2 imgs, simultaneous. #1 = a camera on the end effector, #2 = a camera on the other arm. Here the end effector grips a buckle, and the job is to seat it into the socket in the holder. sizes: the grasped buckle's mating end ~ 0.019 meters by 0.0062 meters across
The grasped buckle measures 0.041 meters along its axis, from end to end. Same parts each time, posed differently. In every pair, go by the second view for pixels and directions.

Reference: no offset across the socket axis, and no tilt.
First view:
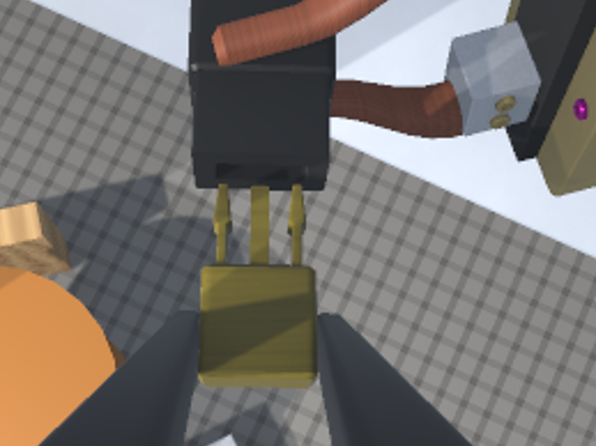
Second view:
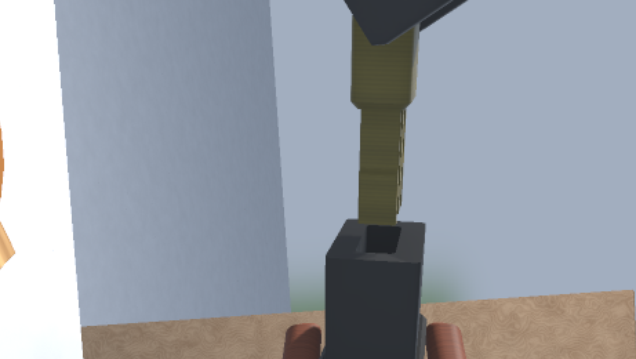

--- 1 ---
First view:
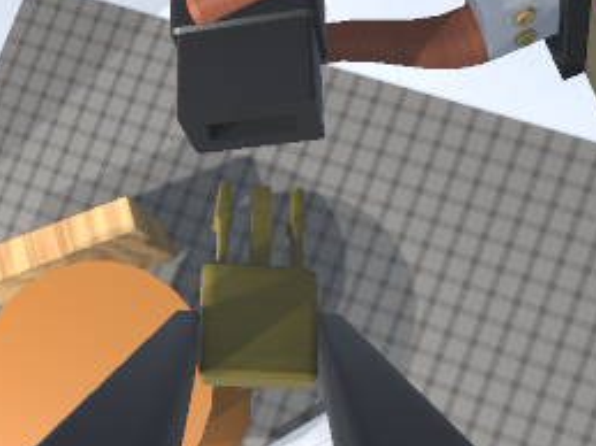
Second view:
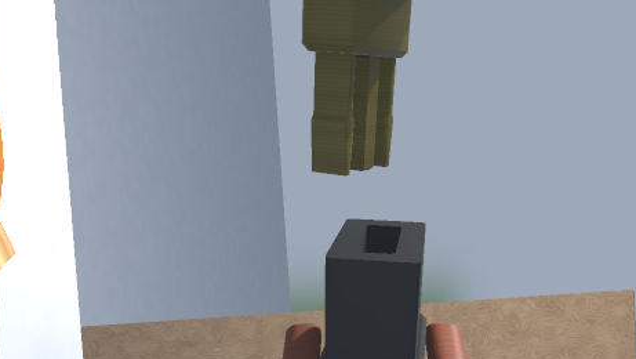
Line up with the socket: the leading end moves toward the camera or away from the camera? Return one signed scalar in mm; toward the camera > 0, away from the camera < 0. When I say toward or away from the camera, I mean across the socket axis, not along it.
0.3
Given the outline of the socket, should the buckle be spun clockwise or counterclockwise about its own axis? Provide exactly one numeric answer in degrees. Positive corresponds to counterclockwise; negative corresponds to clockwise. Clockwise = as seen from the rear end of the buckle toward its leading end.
20
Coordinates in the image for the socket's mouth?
[380, 238]
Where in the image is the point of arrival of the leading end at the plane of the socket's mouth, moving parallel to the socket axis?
[350, 237]

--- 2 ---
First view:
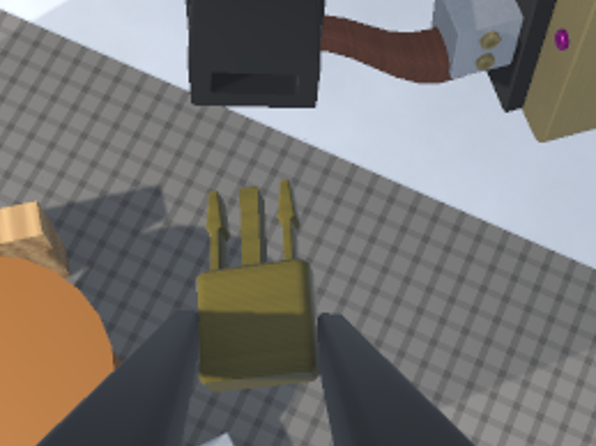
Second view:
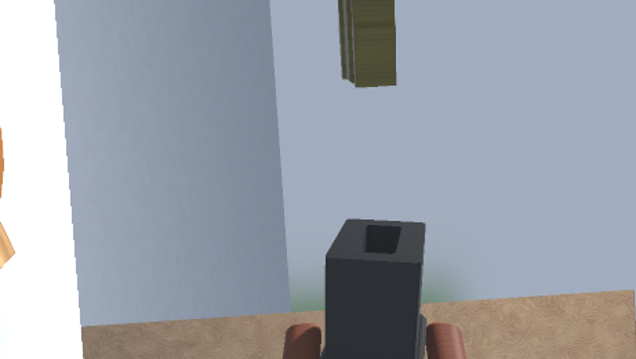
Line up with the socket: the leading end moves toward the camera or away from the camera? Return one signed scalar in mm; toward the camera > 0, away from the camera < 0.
0.3
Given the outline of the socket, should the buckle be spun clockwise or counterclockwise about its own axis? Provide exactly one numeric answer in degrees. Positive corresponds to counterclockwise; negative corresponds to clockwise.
-15
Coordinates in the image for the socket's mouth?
[380, 238]
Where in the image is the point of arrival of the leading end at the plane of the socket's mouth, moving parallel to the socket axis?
[363, 237]

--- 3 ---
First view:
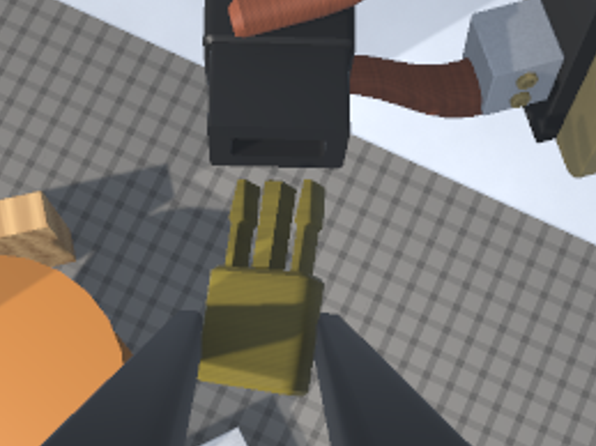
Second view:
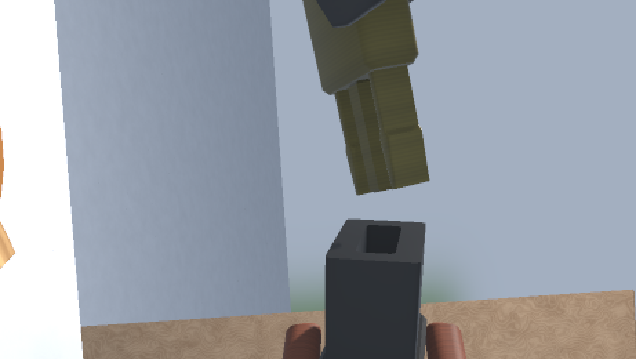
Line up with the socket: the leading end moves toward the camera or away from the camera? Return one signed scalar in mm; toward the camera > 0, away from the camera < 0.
-0.8
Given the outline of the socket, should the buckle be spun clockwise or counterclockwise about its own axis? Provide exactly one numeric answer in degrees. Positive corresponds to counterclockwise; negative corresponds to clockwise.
-30
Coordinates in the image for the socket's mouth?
[380, 238]
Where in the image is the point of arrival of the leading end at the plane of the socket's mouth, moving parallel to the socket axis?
[388, 239]
